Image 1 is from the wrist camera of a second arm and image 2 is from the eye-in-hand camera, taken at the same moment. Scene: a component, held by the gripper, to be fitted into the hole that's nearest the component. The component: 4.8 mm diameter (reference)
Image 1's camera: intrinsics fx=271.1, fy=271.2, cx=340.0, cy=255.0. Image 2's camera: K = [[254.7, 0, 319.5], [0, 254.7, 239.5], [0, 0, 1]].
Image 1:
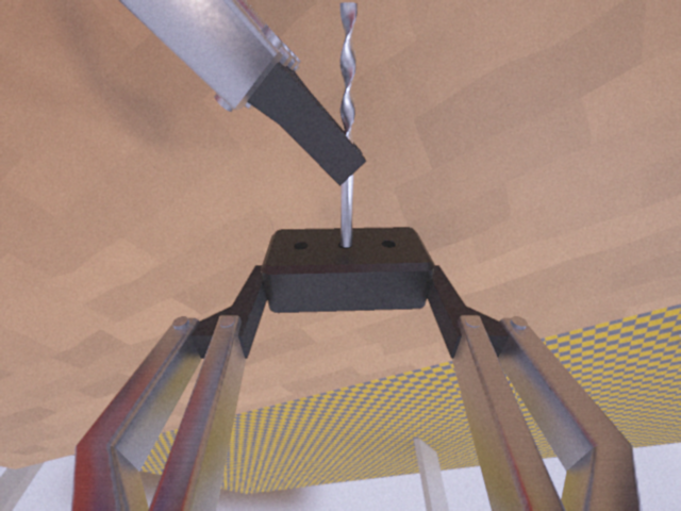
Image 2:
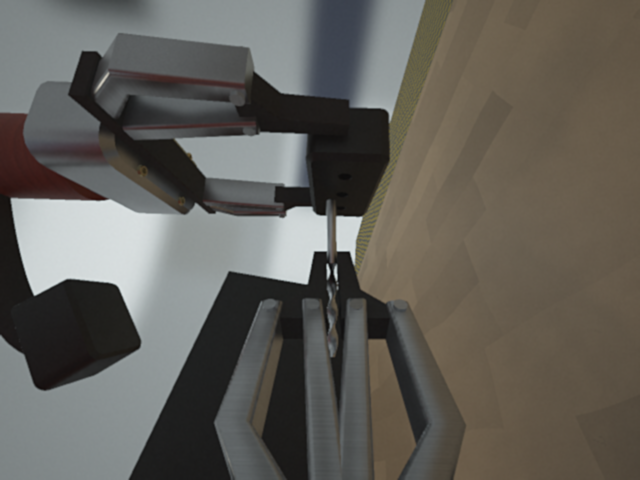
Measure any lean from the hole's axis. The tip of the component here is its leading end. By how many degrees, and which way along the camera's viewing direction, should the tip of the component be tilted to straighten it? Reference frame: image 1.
3° away from the camera

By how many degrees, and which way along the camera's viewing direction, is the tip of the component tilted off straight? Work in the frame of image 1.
3° toward the camera

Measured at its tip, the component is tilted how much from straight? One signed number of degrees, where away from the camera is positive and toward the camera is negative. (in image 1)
-3°

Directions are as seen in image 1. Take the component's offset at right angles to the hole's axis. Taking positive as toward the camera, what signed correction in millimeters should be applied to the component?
-5.2 mm

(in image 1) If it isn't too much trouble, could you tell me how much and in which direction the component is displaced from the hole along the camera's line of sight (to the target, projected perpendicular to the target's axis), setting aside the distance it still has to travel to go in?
5.2 mm toward the camera

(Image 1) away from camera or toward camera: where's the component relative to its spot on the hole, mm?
toward camera, 5.2 mm
